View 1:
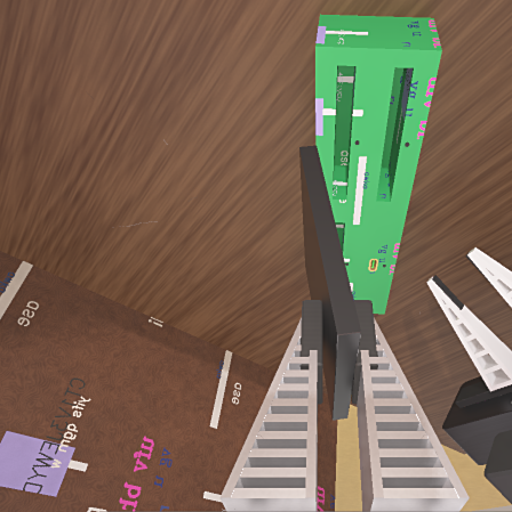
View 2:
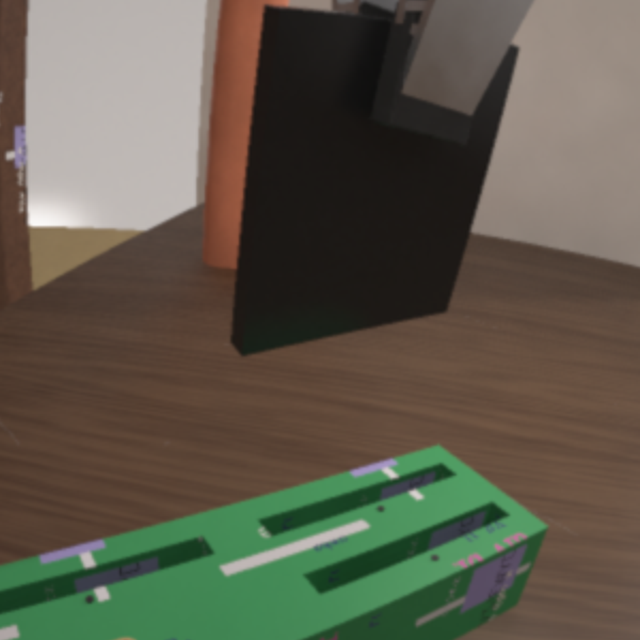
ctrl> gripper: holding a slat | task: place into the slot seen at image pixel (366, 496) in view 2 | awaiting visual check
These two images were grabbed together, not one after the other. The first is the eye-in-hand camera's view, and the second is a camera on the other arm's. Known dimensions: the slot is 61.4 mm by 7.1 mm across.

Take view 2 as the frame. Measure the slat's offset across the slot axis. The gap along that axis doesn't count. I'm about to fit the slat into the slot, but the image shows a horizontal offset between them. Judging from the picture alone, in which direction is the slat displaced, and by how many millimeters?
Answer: Left, 10.3 mm.
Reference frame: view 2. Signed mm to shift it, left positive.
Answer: -10.3 mm
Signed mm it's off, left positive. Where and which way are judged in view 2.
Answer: 10.3 mm
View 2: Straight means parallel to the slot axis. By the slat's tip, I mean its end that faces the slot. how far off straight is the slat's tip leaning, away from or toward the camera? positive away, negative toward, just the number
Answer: +11°
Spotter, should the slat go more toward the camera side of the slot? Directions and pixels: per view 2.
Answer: Yes
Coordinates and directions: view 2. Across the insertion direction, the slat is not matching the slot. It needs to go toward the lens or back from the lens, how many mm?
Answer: Toward the lens, 6.1 mm.
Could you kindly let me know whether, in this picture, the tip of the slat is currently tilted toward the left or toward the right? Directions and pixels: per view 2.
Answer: The tip is tilted toward the left.
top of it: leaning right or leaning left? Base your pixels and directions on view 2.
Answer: right
